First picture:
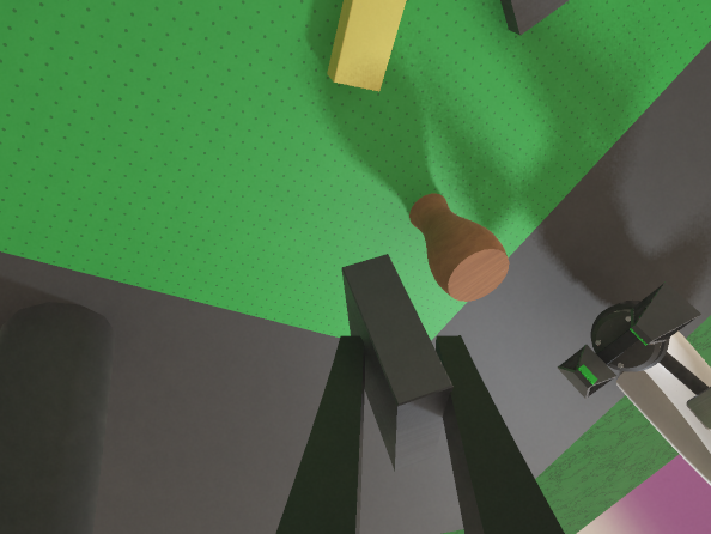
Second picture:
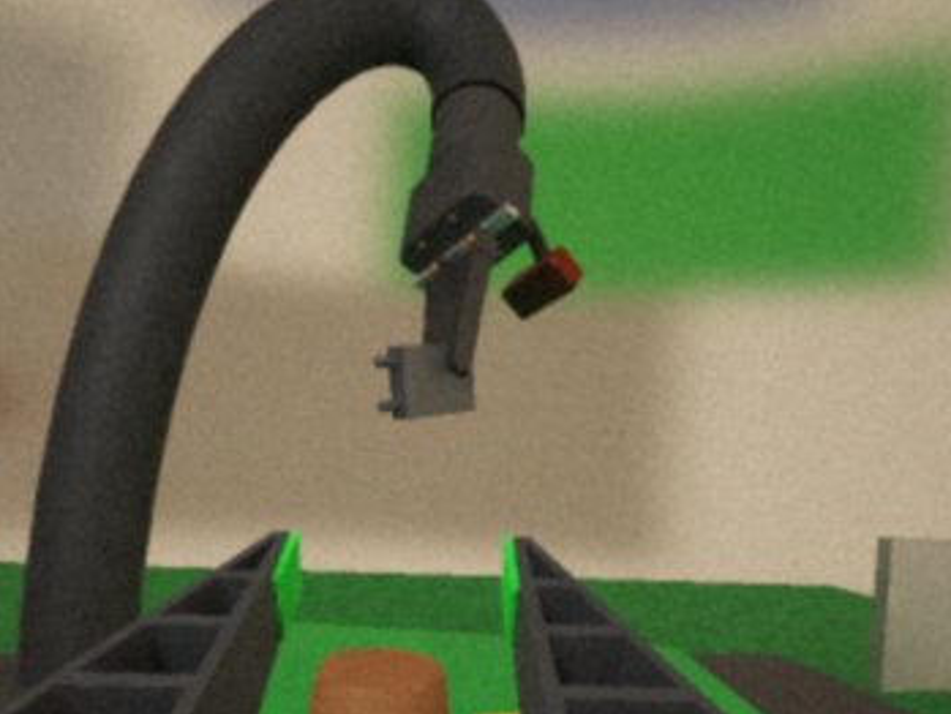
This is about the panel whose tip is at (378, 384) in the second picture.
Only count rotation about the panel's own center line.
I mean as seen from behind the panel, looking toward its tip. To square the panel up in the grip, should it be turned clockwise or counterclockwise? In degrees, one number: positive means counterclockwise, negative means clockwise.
-20
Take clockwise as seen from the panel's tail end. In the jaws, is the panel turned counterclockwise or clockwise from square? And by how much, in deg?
20° counterclockwise
